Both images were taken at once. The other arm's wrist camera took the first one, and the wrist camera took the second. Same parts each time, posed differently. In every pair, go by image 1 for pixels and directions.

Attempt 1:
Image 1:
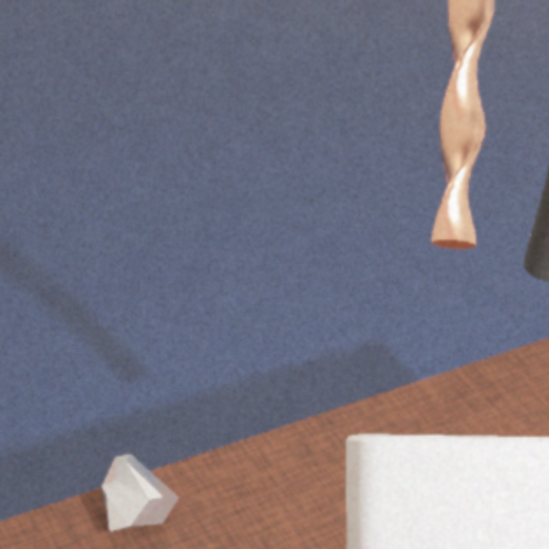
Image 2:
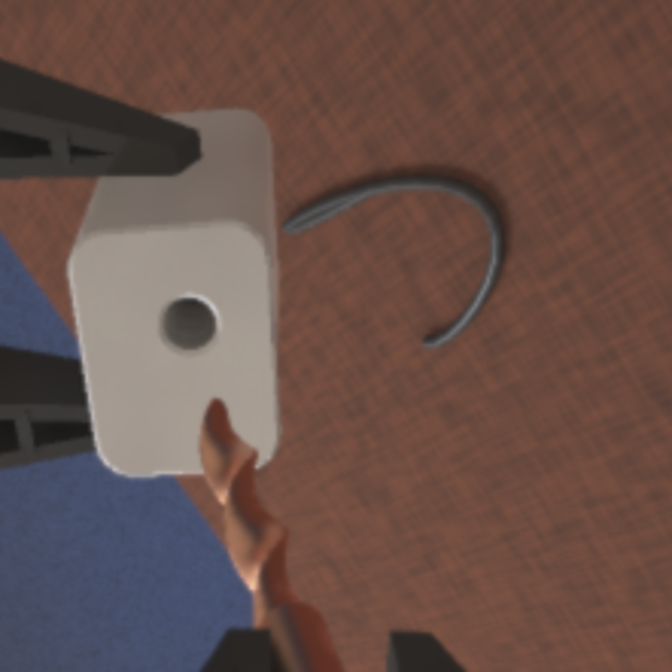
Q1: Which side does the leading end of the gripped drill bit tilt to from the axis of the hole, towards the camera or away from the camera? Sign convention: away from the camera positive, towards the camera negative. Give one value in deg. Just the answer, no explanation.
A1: -11

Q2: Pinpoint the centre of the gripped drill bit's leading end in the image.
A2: (453, 244)

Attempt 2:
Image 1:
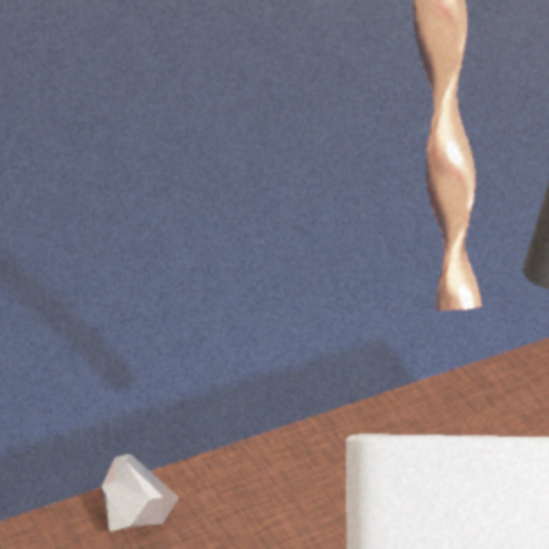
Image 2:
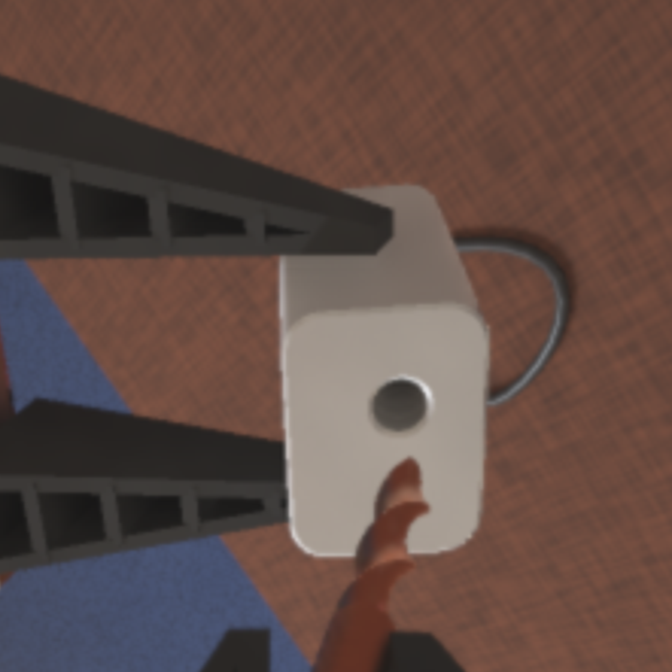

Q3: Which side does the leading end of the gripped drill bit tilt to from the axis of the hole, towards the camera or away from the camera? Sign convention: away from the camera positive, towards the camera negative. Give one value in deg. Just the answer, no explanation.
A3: +12

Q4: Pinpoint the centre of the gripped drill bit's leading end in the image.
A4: (458, 308)

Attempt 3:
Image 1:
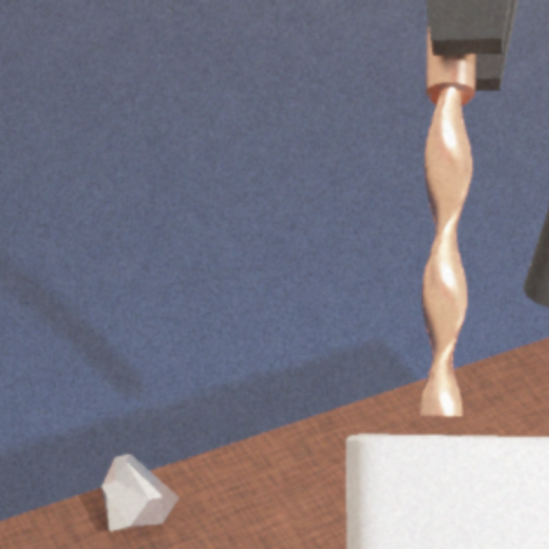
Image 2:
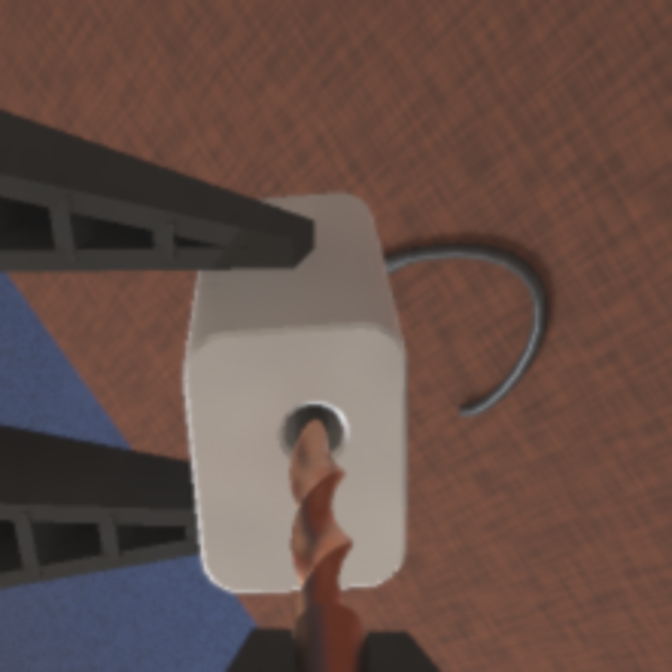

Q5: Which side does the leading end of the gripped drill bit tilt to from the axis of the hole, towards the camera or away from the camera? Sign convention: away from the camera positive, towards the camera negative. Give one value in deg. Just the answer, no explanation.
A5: 0

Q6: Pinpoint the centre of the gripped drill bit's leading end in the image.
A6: (440, 415)

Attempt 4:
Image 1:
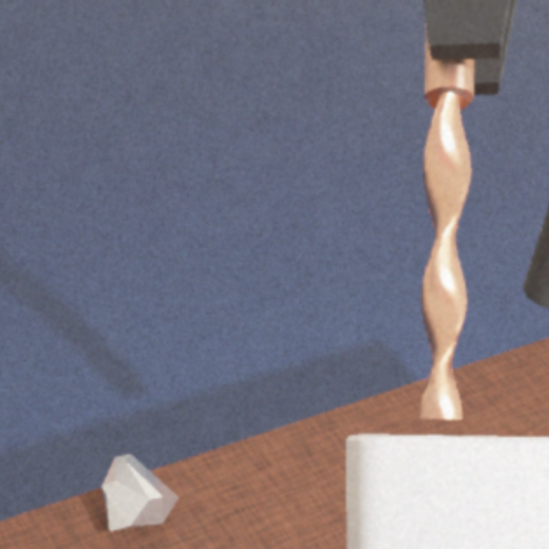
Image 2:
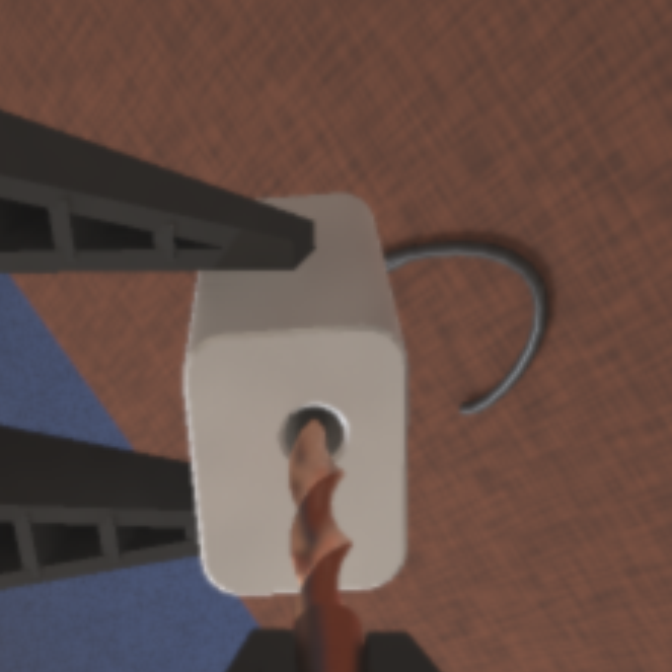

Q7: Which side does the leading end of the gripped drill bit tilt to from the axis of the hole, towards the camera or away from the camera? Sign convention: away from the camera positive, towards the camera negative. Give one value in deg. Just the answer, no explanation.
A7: 0

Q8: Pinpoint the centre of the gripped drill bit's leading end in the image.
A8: (440, 419)

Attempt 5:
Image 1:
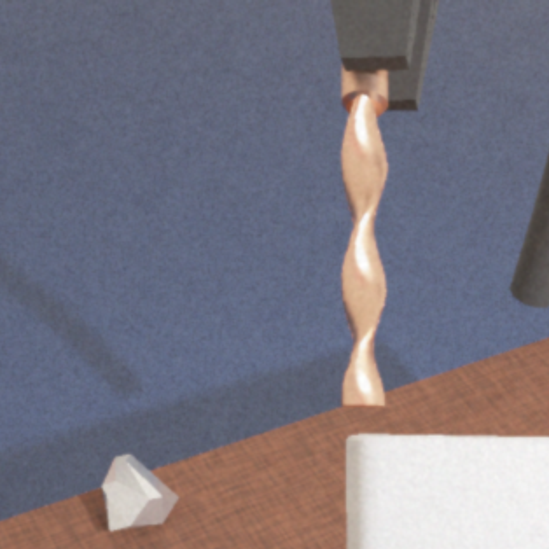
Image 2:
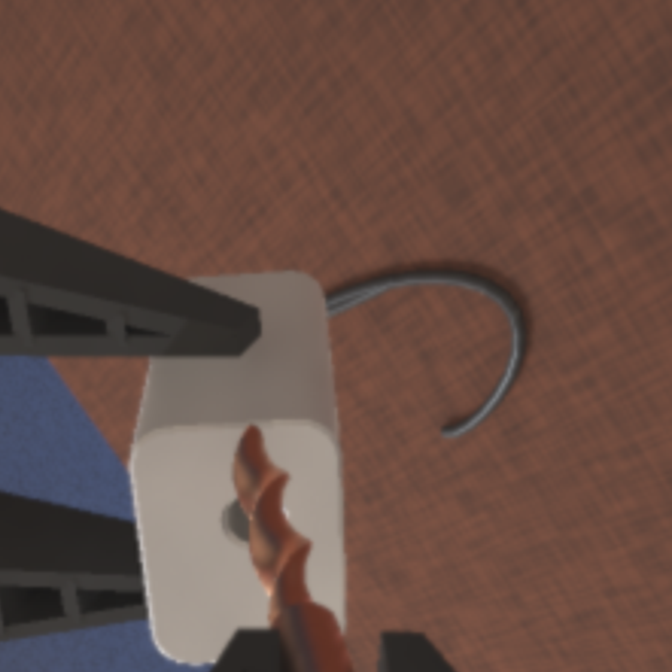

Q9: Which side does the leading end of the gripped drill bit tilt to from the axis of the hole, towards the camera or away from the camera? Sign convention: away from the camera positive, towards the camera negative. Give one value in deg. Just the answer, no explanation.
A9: -7

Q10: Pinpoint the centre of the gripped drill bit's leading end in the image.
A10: (363, 406)

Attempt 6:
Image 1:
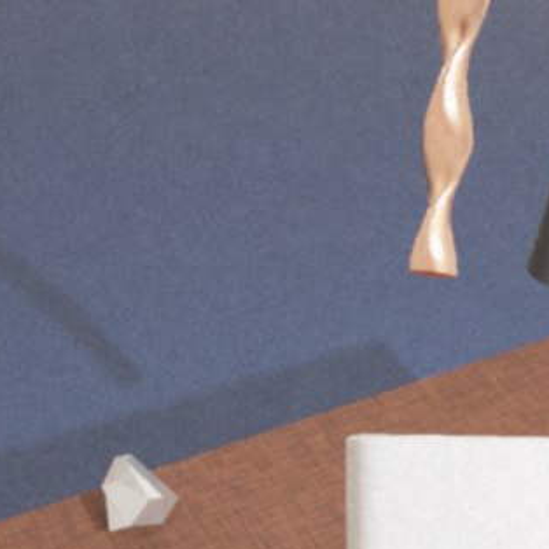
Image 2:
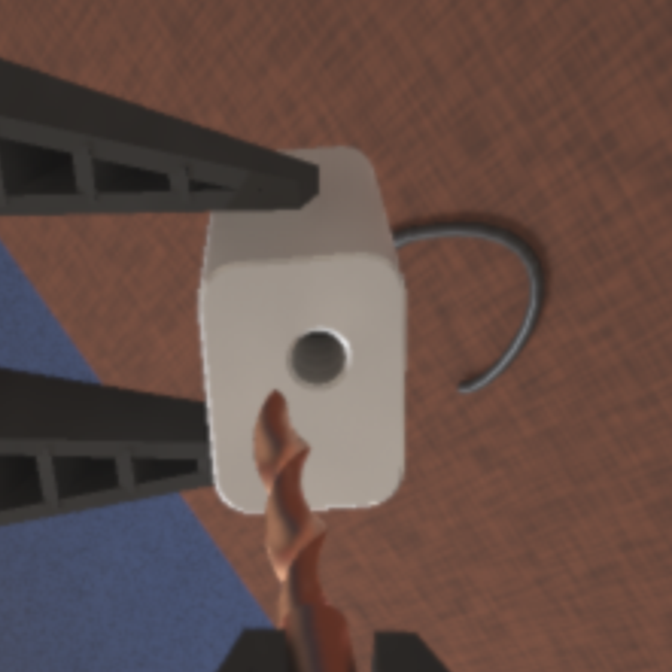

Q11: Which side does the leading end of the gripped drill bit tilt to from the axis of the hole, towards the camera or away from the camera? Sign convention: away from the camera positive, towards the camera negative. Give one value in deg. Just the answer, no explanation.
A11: -4

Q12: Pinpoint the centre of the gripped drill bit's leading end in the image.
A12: (432, 274)
